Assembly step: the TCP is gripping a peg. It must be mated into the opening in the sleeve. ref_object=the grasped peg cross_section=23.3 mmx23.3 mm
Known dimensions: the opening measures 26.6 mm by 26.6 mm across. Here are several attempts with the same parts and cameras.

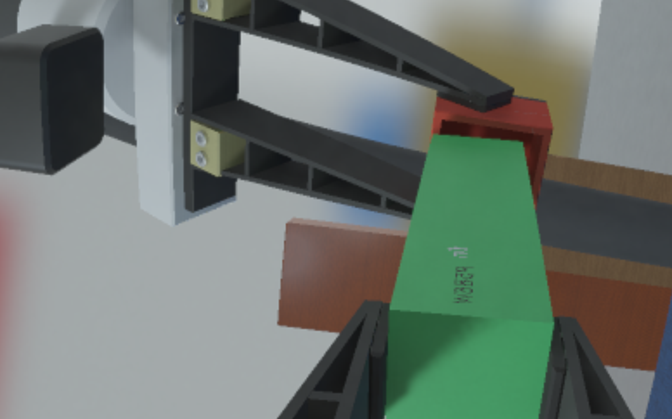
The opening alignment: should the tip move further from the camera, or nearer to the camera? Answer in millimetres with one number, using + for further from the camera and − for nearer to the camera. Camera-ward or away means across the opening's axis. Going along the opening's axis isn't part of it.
-1.4
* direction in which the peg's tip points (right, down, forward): [0.06, -0.48, 0.87]

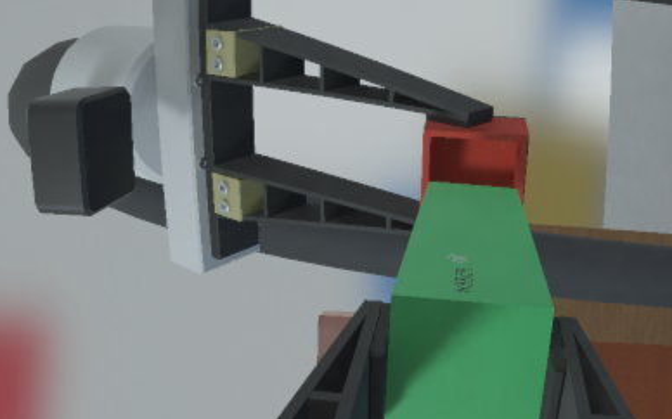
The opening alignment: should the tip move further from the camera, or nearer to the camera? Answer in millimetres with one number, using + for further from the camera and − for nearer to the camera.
-5.0
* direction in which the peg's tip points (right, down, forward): [0.05, -0.35, 0.94]

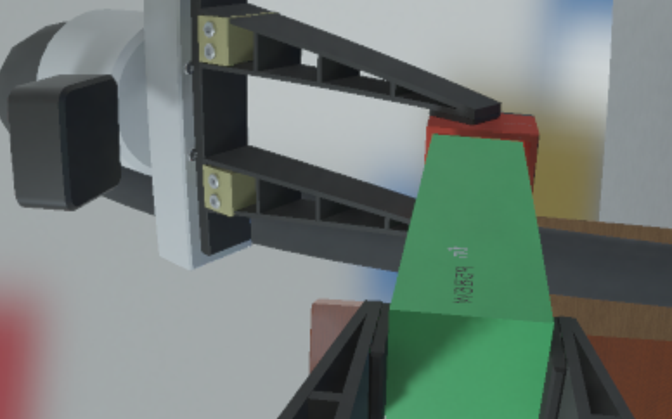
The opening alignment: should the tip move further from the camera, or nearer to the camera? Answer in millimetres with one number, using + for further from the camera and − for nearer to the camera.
4.3
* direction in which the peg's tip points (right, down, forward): [0.06, -0.48, 0.87]

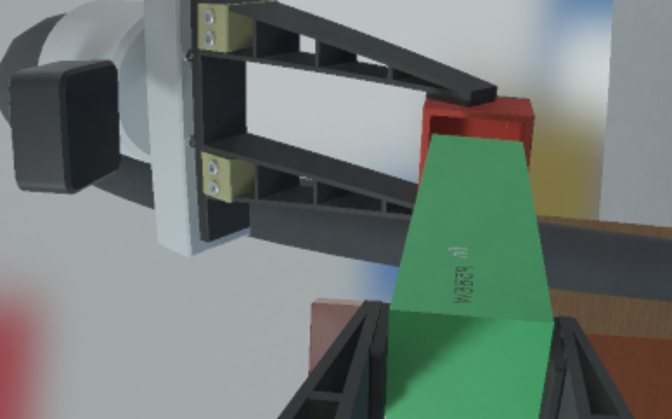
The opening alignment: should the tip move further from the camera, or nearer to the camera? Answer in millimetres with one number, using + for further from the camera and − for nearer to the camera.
0.0
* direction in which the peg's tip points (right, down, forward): [0.06, -0.48, 0.87]

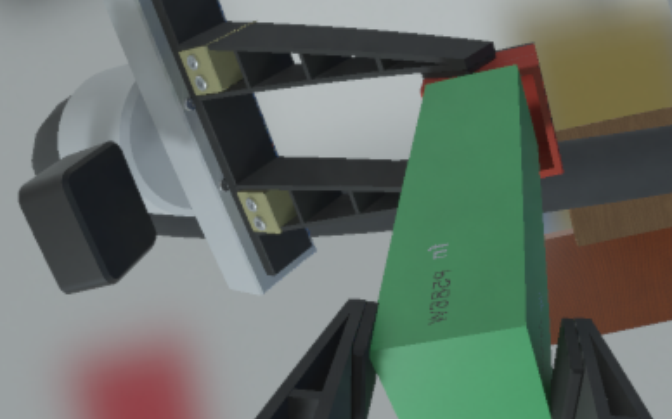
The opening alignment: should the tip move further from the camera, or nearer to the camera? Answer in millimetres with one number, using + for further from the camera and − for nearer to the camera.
5.4
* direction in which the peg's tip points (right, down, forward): [0.08, -0.65, 0.75]

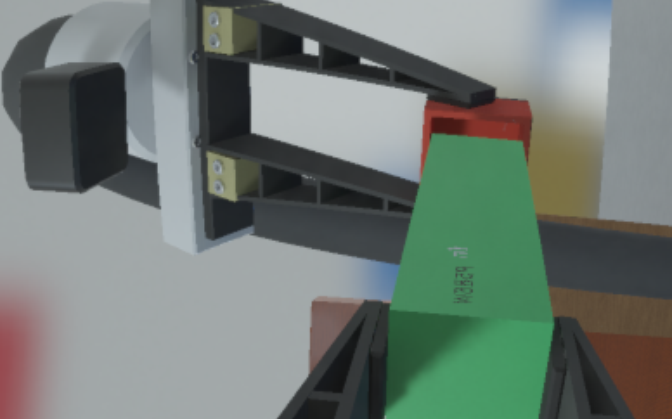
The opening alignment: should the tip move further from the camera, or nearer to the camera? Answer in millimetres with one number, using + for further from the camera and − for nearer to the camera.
2.0
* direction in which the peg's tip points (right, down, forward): [0.06, -0.48, 0.87]

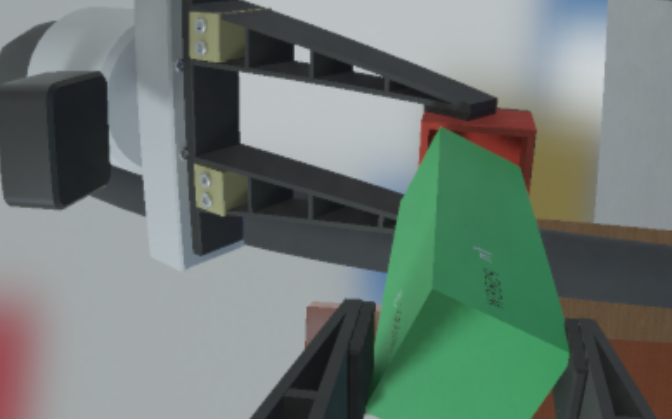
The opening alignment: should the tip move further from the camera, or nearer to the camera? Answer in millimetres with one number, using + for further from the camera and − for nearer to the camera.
0.8
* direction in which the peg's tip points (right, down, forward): [0.02, -0.47, 0.88]

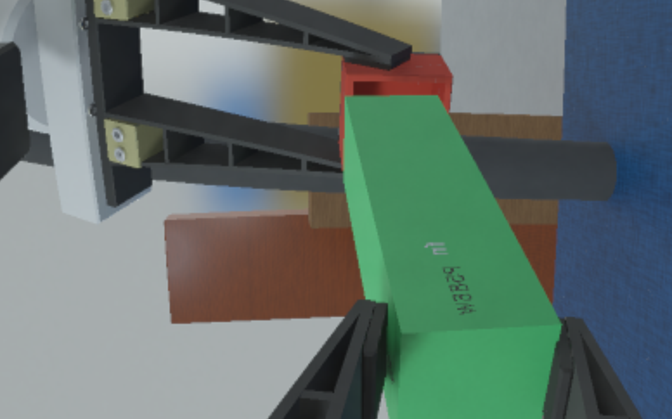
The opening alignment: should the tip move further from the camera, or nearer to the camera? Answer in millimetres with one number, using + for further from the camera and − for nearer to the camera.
8.8
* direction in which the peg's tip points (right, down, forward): [-0.18, -0.59, 0.79]
